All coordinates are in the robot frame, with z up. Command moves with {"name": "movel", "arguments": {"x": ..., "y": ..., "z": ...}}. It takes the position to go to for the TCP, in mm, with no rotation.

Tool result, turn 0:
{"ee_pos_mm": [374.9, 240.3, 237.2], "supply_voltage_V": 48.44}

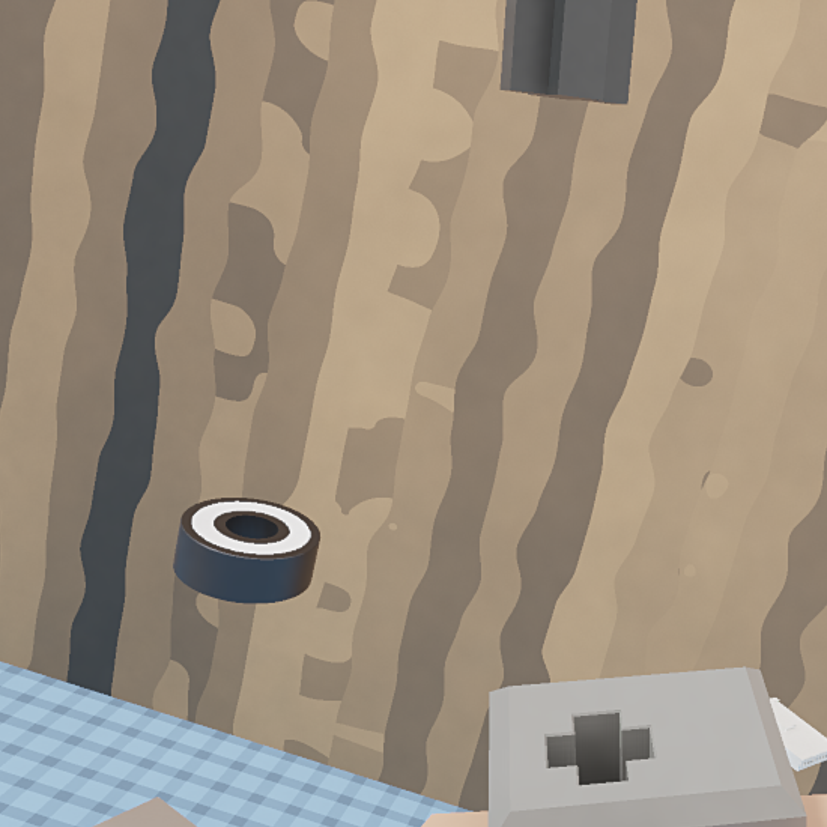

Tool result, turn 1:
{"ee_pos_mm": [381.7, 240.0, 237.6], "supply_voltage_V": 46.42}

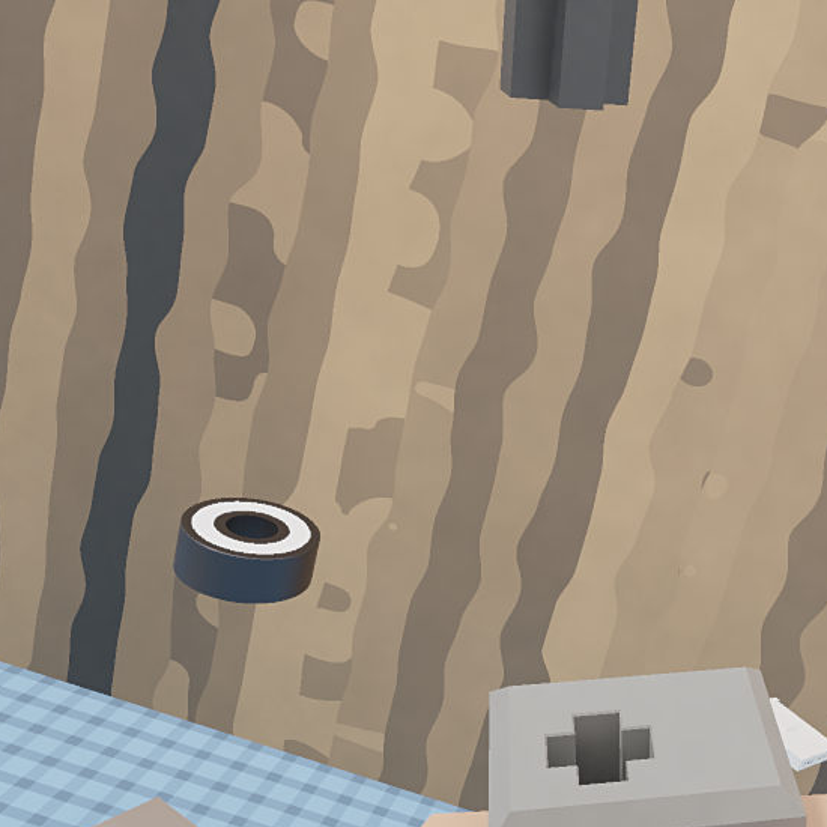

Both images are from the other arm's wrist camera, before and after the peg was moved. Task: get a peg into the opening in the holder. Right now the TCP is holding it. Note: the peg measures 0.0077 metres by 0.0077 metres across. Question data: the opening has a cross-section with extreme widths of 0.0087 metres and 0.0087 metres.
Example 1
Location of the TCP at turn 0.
[374.9, 240.3, 237.2]

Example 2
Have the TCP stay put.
{"name": "movel", "arguments": {"x": 381.7, "y": 240.0, "z": 237.6}}
